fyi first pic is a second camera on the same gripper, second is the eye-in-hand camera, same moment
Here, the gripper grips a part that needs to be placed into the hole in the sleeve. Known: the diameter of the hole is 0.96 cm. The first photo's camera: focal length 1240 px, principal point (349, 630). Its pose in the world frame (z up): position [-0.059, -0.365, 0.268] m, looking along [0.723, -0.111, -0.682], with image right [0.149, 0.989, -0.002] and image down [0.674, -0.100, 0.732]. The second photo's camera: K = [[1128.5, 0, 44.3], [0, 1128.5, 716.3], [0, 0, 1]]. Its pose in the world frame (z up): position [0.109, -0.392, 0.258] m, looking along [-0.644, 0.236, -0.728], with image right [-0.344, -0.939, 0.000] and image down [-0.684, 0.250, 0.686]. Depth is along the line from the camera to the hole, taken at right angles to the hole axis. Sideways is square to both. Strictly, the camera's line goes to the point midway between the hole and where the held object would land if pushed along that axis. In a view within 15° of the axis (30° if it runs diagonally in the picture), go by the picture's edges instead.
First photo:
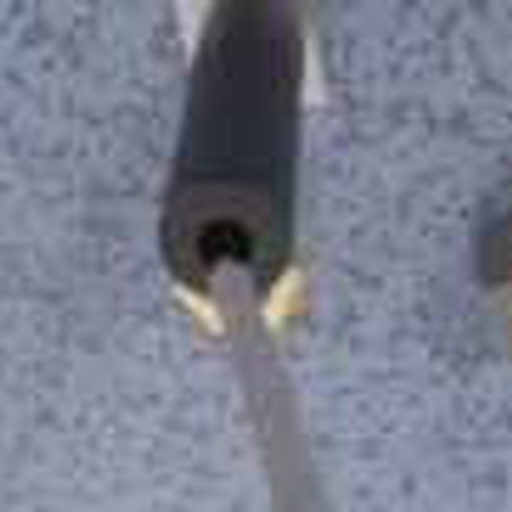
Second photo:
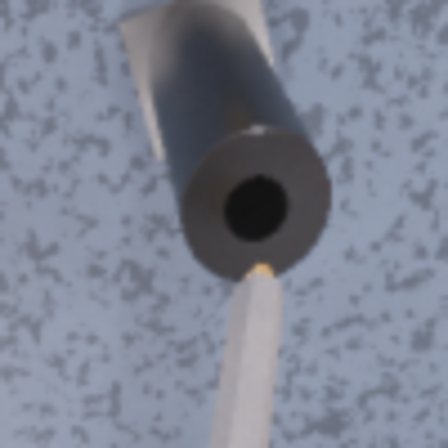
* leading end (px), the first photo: (223, 258)
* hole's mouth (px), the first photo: (225, 244)
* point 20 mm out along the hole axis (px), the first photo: (215, 313)
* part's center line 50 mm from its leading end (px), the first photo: (276, 430)
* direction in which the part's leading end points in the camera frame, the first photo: [-0.21, -0.65, 0.73]
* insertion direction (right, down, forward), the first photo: [0.00, -0.73, 0.68]
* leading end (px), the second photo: (263, 263)
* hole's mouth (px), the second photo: (256, 209)
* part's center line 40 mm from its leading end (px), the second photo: (240, 432)
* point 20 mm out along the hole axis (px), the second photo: (276, 262)
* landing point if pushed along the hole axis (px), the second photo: (253, 235)
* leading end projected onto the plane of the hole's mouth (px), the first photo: (227, 223)
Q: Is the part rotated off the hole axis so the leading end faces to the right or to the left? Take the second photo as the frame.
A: right
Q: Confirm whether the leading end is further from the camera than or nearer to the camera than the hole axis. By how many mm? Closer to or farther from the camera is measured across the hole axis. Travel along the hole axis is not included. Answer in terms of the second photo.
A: further, 3.4 mm
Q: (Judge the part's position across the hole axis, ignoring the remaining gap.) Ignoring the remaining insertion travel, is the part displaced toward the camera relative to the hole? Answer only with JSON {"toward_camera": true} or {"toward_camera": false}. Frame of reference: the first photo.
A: {"toward_camera": true}
